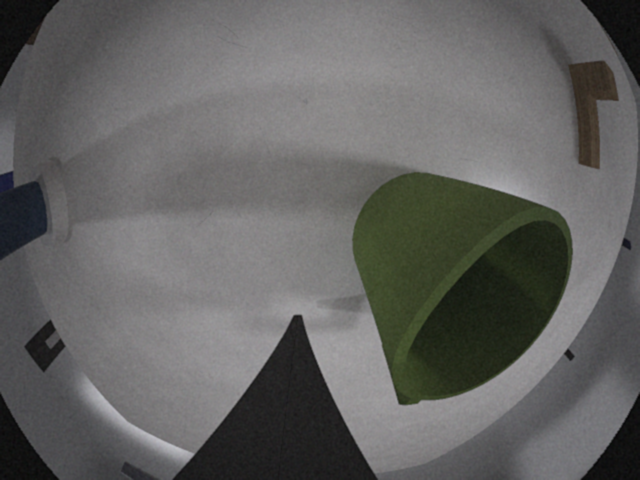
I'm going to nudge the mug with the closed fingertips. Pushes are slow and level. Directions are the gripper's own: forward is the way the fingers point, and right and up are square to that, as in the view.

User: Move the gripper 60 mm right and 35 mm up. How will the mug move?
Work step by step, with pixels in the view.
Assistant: The push goes from (298, 317) to (408, 265).
In the view, it goes mostly right.
The center of mass is at (439, 276). Projected to the push's height, it's at (423, 258).
The push's line passes through the center of mass.
Pushing right, through the center of mass, slides it with almost no turn.
Answer: It slides along with almost no turn.

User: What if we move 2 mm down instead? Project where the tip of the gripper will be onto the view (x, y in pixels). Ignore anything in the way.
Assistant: (298, 320)

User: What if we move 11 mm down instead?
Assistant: (298, 331)
